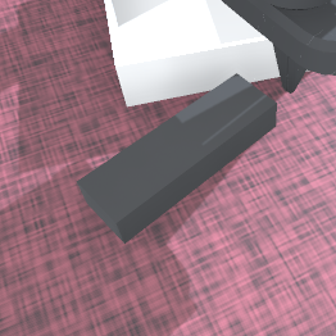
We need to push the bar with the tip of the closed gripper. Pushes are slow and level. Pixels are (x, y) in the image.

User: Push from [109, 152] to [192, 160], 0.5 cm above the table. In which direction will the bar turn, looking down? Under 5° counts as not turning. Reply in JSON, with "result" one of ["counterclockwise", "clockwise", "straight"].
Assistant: {"result": "counterclockwise"}
